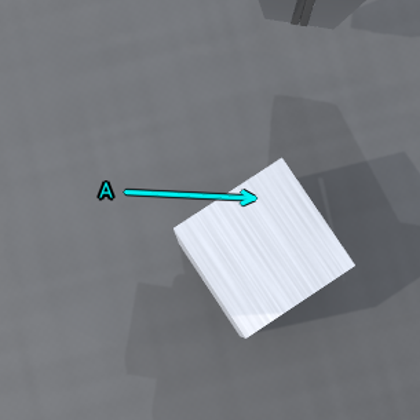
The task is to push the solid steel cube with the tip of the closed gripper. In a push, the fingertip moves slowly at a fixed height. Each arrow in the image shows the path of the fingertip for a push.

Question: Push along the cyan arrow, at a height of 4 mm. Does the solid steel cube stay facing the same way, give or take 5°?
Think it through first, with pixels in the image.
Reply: The push goes from [126, 192] to [253, 198].
In the image, it goes mostly right.
The center of mass is at [259, 253]. Projected to the push's height, it's at [256, 258].
The push's line passes above the center of mass.
Pushing right, above the center of mass, turns it clockwise.
Answer: No
